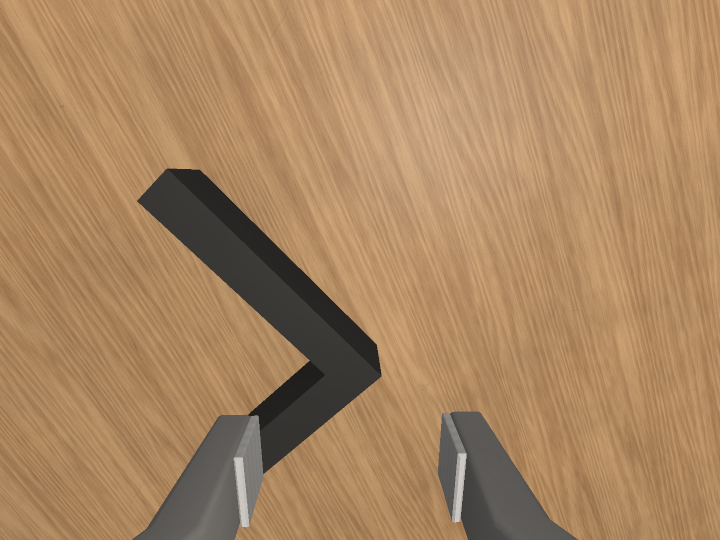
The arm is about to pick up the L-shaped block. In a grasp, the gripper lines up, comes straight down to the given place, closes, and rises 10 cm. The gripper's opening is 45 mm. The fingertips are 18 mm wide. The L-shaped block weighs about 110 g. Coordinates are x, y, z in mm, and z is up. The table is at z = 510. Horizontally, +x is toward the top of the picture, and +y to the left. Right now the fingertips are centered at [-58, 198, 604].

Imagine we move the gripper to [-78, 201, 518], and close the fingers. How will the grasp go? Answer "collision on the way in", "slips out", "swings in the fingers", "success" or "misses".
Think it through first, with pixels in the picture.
Open fingertips: [298, 352] and [388, 351]
Their height above the table: 8 mm
Way in: clear.
The fingers overlap it by 22 mm from their tips.
Width at the pads: 34 mm
Once gripped, the pads press on it about 20° from head-on.
Weight: about 110 g
Center of mass: [267, 363], 36 mm horizontally from the middle of where it's gripped
The pads can hold that.
Answer: success

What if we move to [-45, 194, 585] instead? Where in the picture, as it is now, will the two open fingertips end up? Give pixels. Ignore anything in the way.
[285, 358] and [437, 356]

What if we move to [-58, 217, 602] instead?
[187, 441] and [362, 438]

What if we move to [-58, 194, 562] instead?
[299, 361] and [421, 359]

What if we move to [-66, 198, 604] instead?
[263, 472] and [437, 468]
